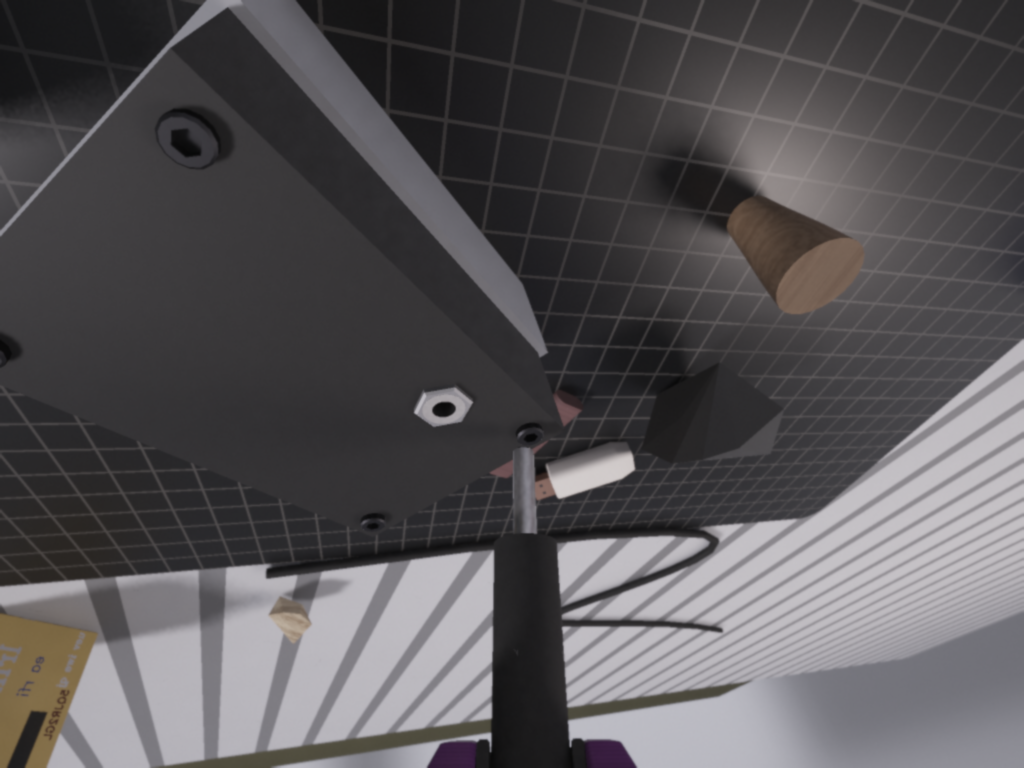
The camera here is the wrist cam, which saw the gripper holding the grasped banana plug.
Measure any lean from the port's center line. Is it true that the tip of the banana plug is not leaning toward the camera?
No
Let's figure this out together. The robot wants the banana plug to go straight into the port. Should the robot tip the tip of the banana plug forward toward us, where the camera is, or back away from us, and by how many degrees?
Back away from us, 7 degrees.
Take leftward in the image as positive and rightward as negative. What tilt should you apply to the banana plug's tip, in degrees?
11°
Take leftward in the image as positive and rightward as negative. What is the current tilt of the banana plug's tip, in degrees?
-11°
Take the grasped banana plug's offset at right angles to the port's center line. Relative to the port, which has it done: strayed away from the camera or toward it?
away
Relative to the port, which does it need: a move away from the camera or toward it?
toward
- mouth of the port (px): [444, 409]
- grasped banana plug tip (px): [523, 449]
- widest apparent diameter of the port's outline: 24 px
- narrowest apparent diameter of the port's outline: 16 px
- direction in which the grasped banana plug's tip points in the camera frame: [-0.01, -0.81, 0.59]
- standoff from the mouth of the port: 2.7 mm
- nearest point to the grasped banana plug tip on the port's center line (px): [445, 421]
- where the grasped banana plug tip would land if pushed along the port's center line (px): [520, 438]
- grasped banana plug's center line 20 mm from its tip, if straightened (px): [548, 547]
